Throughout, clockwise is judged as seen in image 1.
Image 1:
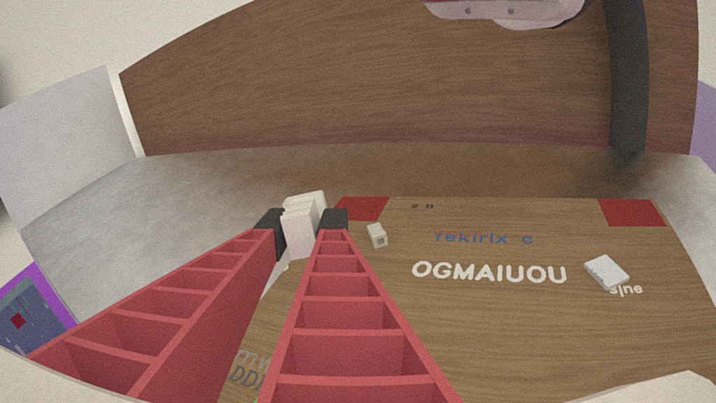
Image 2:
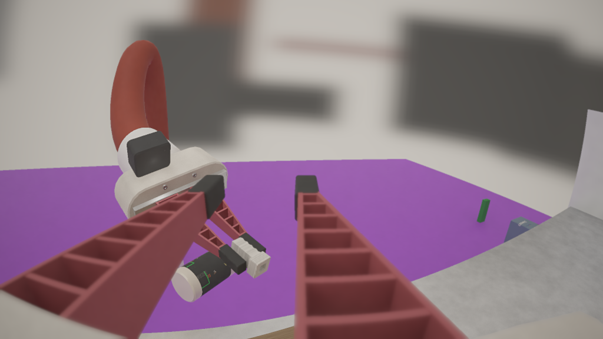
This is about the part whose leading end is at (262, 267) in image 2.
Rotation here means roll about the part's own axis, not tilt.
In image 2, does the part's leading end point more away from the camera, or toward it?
toward
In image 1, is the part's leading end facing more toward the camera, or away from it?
away
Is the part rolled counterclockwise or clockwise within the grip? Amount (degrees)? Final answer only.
counterclockwise, 12°
